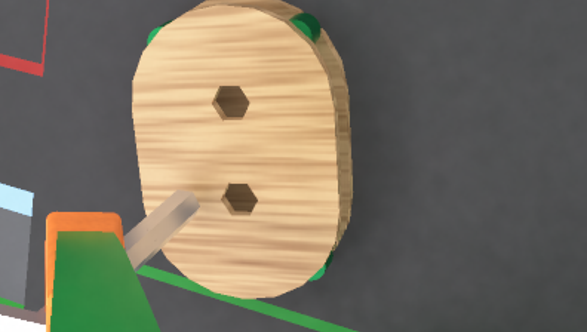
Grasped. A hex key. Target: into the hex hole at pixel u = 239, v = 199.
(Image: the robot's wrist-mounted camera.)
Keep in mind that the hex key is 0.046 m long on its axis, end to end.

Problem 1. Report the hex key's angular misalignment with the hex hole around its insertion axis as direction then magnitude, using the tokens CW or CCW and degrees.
CW 7
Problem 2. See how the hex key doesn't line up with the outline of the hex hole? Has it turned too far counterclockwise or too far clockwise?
clockwise
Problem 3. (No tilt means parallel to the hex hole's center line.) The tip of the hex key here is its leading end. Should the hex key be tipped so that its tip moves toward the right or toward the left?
Its tip should move toward the left.
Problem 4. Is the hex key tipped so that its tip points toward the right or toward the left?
Its tip points toward the right.
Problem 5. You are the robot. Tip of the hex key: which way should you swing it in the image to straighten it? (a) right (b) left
b
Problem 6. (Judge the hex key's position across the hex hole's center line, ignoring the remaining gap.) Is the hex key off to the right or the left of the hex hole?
It's off to the left.
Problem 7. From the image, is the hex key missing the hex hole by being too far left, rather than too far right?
Yes
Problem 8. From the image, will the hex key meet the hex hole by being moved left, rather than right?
No
